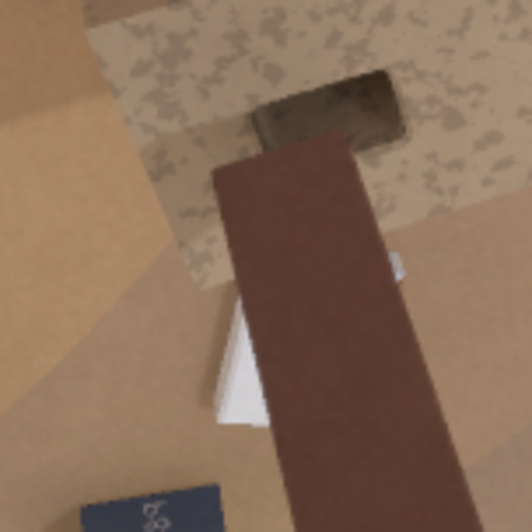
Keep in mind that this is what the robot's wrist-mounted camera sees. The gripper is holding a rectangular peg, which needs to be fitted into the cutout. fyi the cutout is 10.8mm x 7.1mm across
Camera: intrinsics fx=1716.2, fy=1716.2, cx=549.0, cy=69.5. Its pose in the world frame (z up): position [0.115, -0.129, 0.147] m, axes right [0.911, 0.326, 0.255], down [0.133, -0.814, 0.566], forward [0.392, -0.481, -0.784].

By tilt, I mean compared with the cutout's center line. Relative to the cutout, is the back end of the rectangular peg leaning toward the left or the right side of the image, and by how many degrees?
Toward the right side, 2 degrees

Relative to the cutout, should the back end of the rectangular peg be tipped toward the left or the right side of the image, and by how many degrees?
Toward the left side, 2 degrees

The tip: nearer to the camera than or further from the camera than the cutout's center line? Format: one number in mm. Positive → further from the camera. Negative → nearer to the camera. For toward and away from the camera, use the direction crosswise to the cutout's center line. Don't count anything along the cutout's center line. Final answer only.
-2

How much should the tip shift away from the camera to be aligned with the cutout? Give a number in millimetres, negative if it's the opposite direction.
+2
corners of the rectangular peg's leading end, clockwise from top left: (208, 169), (344, 127), (362, 191), (231, 232)
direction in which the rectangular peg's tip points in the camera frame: [-0.30, -0.56, 0.77]
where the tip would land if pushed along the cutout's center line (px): (274, 120)
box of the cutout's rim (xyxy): [247, 70, 409, 183]

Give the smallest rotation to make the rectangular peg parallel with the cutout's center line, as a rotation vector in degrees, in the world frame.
[1, -2, 0]

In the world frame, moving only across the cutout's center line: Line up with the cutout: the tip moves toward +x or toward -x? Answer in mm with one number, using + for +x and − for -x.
+4
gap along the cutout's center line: 7 mm
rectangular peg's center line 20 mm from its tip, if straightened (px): (331, 379)
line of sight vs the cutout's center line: 38°
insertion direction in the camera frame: [-0.25, -0.57, 0.78]

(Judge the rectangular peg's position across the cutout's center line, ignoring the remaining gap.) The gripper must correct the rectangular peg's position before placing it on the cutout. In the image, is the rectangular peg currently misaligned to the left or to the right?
To the left

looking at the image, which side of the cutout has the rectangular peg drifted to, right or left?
left

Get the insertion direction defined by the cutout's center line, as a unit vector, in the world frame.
[0.00, 0.00, -1.00]
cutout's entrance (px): (330, 127)
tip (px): (287, 180)

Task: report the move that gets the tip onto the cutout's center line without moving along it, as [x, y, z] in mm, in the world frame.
[4.4, 0.0, 0.0]
